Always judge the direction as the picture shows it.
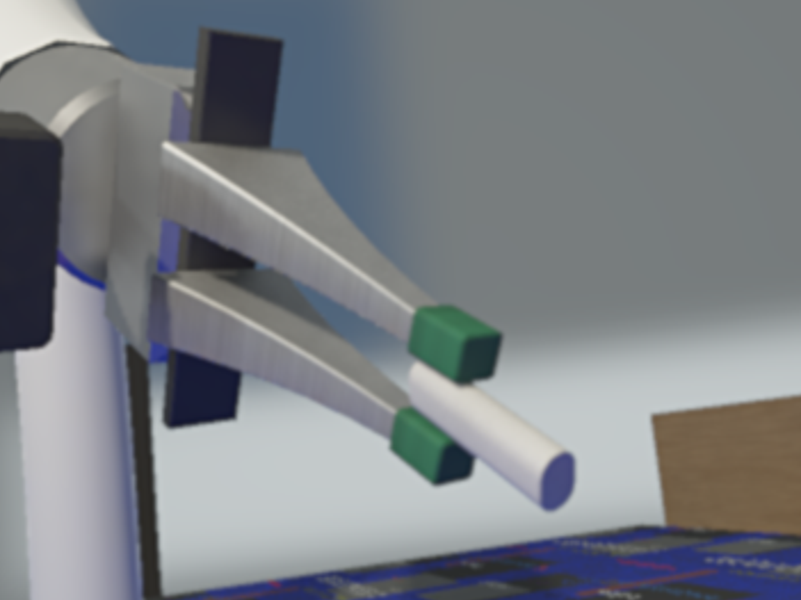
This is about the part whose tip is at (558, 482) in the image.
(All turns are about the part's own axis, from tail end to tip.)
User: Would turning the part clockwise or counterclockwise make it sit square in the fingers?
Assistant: Clockwise
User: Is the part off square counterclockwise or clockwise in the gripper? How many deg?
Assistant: Counterclockwise, 16 degrees
